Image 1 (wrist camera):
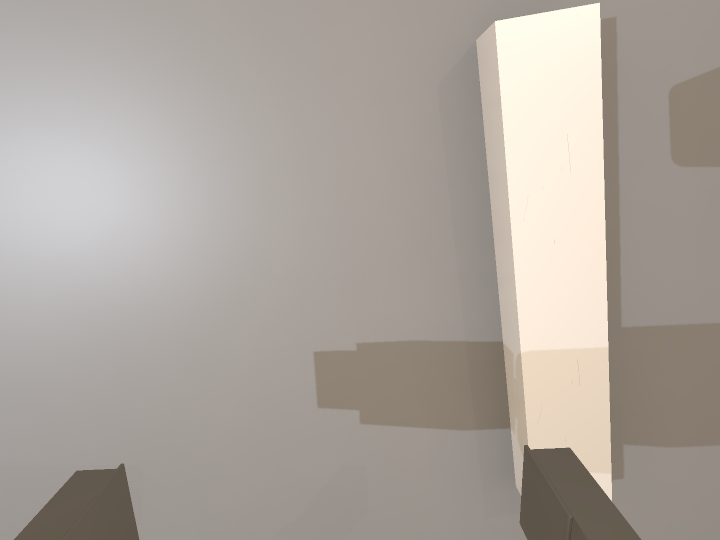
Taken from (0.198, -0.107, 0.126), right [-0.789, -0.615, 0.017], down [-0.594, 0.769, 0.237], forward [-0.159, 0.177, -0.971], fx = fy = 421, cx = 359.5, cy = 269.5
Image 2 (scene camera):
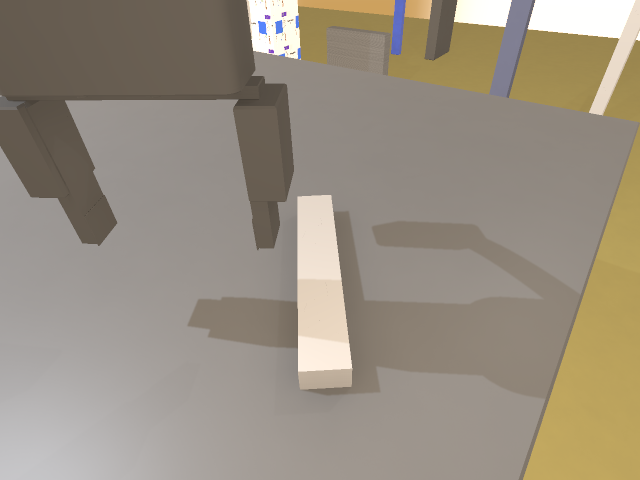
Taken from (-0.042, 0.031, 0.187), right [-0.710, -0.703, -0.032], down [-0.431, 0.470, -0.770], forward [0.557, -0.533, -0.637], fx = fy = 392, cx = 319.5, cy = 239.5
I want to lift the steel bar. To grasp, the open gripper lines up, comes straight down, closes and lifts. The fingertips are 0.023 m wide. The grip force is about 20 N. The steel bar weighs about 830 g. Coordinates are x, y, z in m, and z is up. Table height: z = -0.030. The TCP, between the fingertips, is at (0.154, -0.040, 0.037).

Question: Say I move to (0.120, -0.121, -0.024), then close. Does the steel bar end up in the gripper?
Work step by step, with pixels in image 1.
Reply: Open fingertips: (409, 274) and (671, 263)
Their height above the table: 0.006 m
Way in: clear.
The fingers overlap it by 0.014 m from their tips.
Width at the pads: 0.033 m
Once gripped, the pads press on it about 5° from head-on.
Weight: about 830 g
Center of mass: (549, 292), 0.008 m horizontally from the middle of where it's gripped
The pads can hold that.
Answer: Yes.
